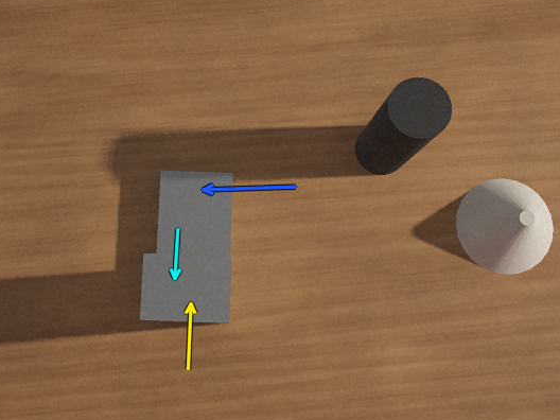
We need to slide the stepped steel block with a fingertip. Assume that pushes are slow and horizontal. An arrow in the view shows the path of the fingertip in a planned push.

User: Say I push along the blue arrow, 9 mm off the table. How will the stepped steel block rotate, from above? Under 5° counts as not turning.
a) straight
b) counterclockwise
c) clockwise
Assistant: b
